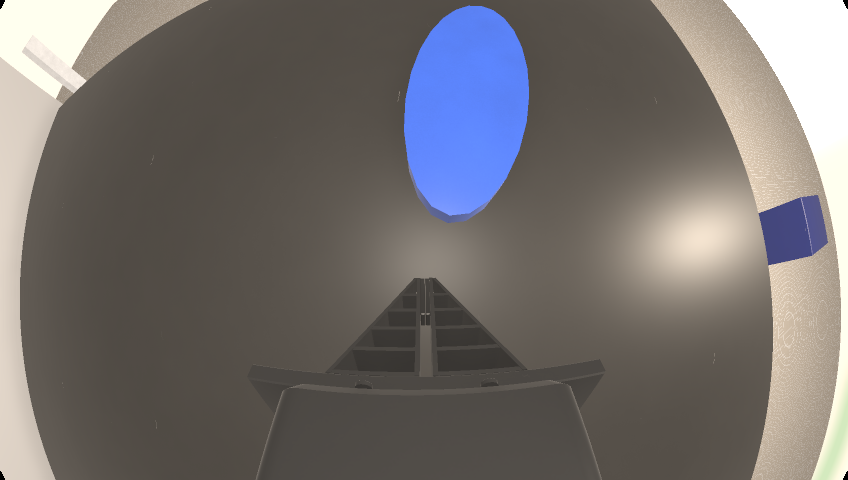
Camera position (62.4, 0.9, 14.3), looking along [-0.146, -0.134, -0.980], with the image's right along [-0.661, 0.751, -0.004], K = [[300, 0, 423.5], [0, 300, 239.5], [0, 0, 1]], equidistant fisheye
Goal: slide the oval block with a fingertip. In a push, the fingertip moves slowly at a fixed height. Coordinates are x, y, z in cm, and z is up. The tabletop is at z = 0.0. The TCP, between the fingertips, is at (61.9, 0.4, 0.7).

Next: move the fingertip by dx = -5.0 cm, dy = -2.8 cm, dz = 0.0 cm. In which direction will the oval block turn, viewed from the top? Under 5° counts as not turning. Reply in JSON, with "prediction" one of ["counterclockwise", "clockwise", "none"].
{"prediction": "none"}
